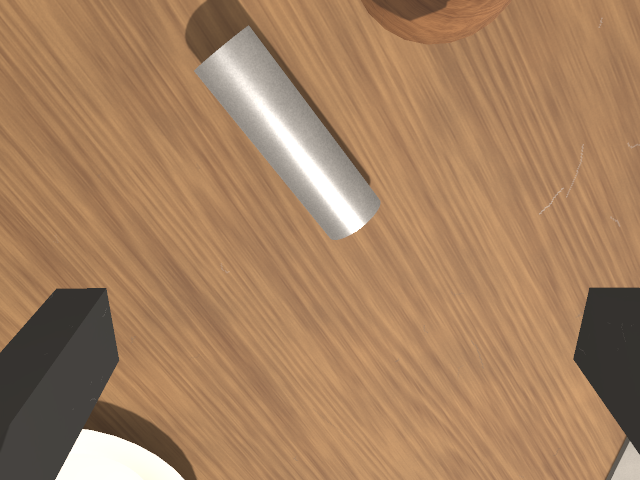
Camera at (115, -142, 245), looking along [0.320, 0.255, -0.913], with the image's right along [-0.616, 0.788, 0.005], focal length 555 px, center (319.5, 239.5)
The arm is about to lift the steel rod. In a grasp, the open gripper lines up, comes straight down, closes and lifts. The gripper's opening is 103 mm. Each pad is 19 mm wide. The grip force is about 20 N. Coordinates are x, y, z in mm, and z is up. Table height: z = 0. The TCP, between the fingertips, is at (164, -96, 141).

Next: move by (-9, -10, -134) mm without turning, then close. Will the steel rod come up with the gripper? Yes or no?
Yes

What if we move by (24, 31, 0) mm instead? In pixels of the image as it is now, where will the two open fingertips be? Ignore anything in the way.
(174, 454) and (588, 453)

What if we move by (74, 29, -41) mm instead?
(120, 447) and (420, 446)

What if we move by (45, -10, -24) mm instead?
(30, 365) and (396, 364)
